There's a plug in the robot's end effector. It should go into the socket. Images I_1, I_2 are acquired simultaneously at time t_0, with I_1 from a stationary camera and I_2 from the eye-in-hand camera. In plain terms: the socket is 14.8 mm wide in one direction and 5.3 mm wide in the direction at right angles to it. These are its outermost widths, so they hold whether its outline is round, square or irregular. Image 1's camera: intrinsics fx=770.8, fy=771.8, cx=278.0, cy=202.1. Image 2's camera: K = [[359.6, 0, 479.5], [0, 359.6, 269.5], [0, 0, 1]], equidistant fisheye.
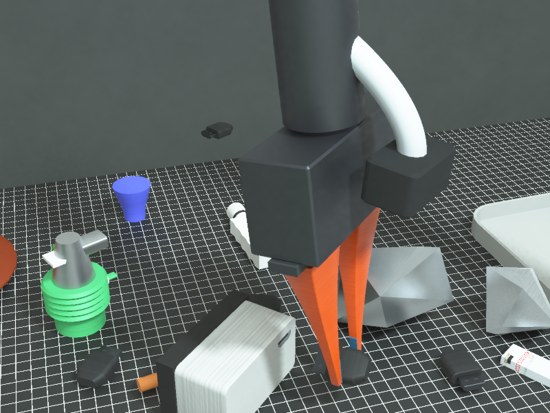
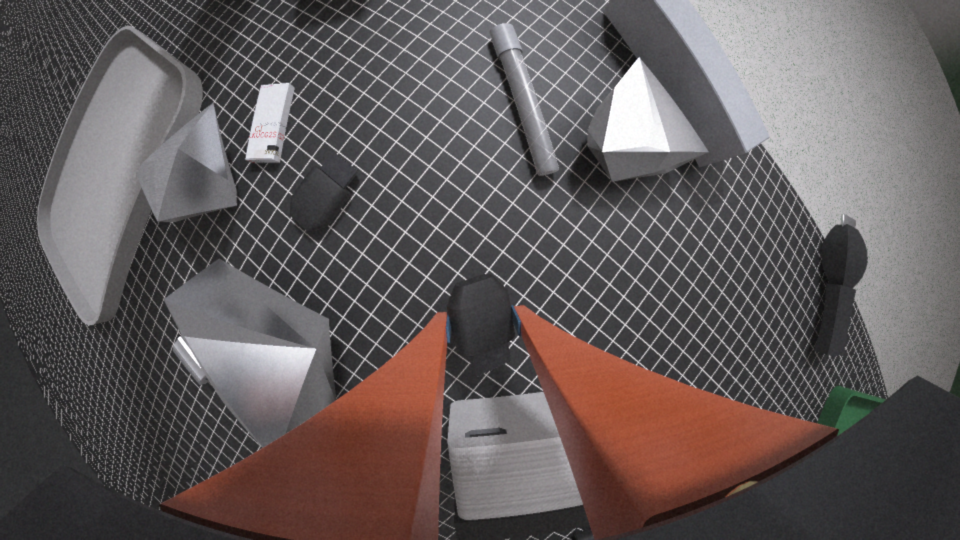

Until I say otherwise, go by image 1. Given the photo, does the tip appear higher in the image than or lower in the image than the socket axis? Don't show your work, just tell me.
Lower

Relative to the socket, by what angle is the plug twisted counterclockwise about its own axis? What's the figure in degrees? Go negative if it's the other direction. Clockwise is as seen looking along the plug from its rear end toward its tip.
26

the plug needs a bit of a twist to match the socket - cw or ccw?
cw

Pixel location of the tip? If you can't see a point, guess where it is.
(316, 361)

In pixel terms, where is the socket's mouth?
(284, 339)

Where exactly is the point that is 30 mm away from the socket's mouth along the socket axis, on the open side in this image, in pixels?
(329, 356)

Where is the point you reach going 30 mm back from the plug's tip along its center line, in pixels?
(365, 369)

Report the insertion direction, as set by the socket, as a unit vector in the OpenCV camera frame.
[-0.86, -0.25, 0.44]

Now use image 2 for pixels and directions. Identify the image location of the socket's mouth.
(485, 432)

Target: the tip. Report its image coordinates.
(490, 367)

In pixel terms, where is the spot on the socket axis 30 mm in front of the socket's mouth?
(478, 353)

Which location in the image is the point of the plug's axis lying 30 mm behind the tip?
(475, 284)

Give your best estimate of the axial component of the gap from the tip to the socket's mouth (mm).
23.5 mm

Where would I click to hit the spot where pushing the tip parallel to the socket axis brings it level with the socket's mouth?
(495, 426)

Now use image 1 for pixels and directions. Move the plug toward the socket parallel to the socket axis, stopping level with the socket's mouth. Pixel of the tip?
(281, 347)

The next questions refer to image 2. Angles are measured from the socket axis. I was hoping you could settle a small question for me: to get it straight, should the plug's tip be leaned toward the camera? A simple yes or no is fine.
Yes

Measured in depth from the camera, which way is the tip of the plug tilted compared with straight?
Away from the camera
